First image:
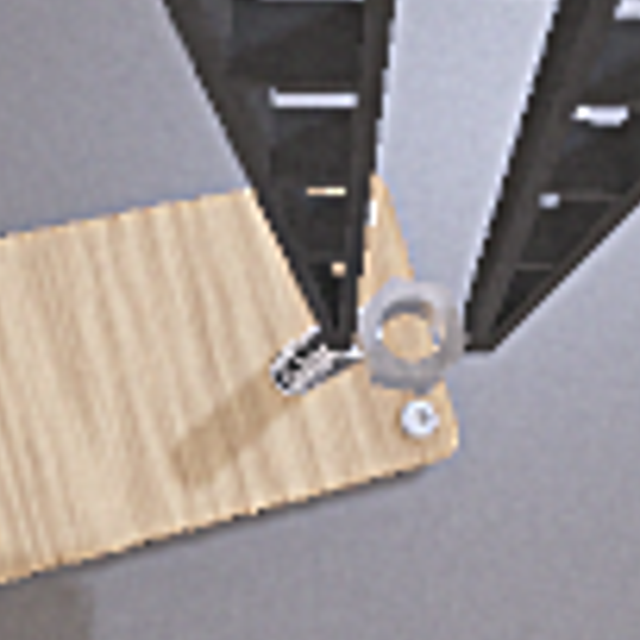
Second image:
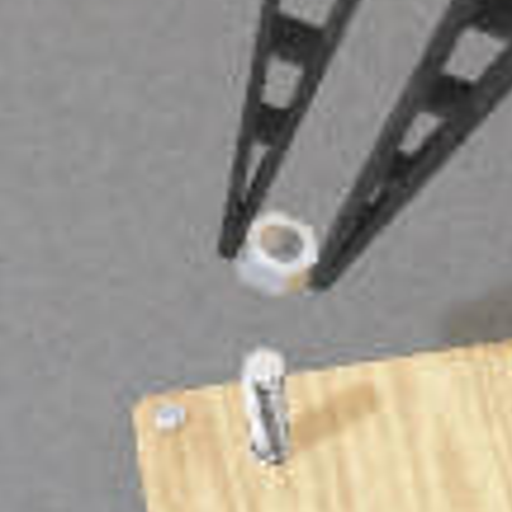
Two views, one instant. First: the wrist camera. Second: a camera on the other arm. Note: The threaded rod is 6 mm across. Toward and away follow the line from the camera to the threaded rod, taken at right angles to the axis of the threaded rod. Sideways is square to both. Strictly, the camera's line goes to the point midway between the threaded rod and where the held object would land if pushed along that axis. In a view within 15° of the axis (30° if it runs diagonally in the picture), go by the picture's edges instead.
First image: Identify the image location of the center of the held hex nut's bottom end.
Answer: (407, 345)
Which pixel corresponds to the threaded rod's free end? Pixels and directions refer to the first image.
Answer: (358, 331)
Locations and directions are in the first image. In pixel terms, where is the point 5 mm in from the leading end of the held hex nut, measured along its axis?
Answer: (411, 328)
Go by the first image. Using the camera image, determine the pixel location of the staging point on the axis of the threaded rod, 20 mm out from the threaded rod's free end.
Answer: (437, 282)
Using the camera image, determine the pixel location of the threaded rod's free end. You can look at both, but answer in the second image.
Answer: (263, 363)
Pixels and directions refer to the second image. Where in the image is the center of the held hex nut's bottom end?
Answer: (270, 264)
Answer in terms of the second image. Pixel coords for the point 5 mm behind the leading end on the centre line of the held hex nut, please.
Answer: (281, 243)
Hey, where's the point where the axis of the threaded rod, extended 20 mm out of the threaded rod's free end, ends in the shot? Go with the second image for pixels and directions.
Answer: (255, 268)
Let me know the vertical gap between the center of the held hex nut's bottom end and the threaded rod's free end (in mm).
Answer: 15 mm
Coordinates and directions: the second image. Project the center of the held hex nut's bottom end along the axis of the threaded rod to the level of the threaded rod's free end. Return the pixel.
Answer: (276, 336)
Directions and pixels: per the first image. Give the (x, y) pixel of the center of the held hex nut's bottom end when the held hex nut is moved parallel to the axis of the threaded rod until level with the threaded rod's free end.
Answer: (349, 378)
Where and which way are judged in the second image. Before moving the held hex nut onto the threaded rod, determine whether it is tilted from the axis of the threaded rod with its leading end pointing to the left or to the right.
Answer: Left
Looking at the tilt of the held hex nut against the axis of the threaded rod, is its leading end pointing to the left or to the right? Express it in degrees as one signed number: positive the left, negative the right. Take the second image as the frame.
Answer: +19.0
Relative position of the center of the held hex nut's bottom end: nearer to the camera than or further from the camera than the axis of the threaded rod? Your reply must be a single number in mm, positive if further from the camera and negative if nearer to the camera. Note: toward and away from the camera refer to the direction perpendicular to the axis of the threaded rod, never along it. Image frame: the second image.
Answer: +5
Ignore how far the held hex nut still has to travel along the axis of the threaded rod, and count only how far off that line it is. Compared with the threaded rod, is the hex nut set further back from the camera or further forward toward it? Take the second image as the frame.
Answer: Further back
